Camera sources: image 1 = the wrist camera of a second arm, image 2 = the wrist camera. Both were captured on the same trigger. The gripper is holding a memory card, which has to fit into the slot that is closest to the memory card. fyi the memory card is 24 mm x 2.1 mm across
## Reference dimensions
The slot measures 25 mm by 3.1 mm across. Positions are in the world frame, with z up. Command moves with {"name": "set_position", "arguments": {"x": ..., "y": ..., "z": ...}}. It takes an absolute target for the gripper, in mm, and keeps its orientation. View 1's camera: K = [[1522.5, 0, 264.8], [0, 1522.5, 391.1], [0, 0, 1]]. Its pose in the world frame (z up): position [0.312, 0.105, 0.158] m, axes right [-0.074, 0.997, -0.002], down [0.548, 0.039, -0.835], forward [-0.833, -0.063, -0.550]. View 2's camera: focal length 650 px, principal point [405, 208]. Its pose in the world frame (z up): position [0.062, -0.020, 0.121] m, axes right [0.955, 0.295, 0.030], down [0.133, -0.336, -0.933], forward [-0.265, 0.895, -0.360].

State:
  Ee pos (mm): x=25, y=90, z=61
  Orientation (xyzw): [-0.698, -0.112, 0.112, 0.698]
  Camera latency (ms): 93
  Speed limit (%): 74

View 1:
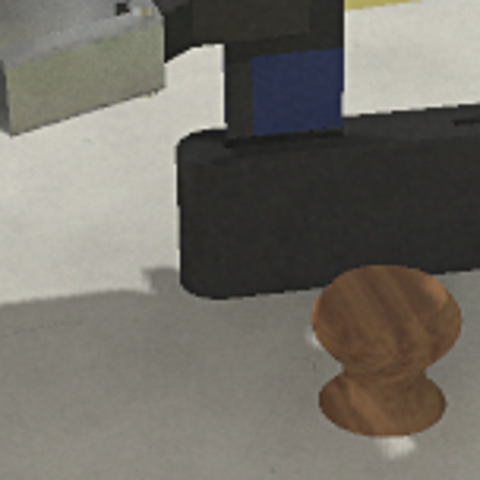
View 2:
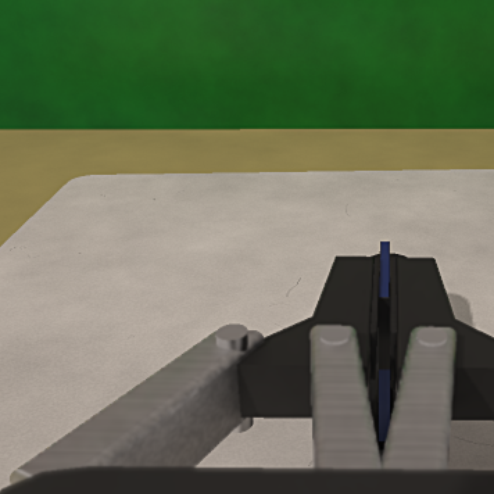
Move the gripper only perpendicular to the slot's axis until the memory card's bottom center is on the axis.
{"name": "set_position", "arguments": {"x": 25, "y": 90, "z": 61}}
